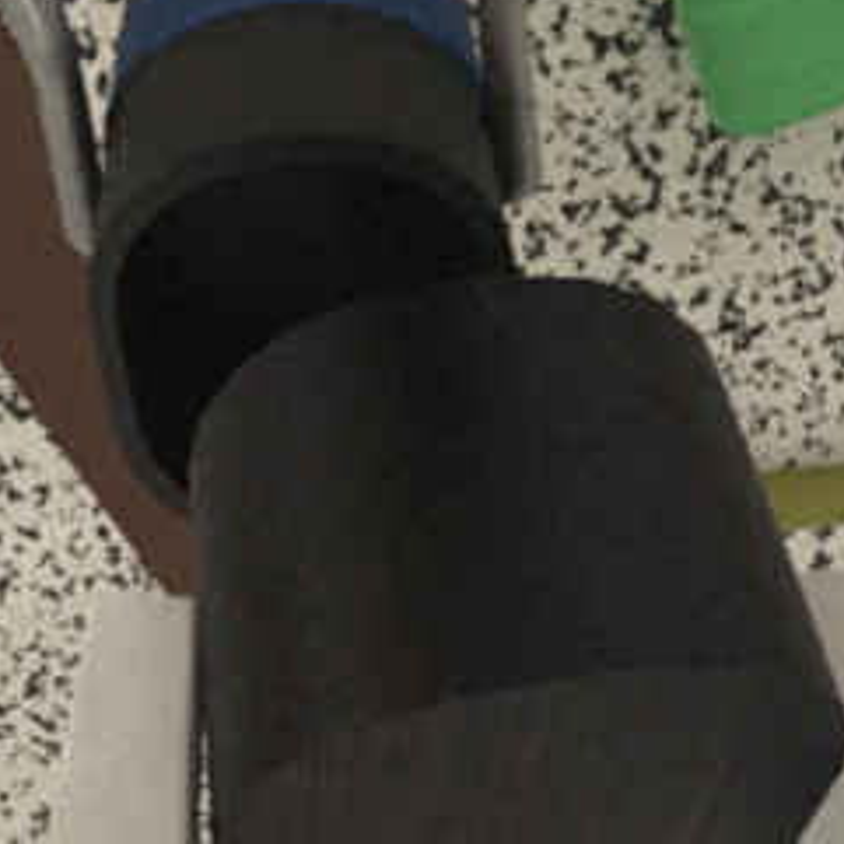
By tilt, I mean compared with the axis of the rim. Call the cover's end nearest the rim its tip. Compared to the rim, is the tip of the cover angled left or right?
Left.

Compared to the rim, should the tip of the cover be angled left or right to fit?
Right.

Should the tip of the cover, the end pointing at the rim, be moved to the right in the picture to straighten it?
Yes

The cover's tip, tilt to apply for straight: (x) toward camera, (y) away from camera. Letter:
y

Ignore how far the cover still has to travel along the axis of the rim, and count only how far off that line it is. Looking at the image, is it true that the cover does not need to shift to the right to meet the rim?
Yes

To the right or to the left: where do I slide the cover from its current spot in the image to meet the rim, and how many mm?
To the left, 11.0 mm

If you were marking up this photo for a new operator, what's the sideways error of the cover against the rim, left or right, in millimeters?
Right, 11.0 mm

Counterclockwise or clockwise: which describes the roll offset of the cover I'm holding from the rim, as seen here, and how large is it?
Clockwise, 6°.

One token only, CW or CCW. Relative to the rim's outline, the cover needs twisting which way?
CCW

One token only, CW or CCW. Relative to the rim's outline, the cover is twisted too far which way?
CW

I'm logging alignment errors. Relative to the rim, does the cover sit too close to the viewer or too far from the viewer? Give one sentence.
It sits too far from the viewer.
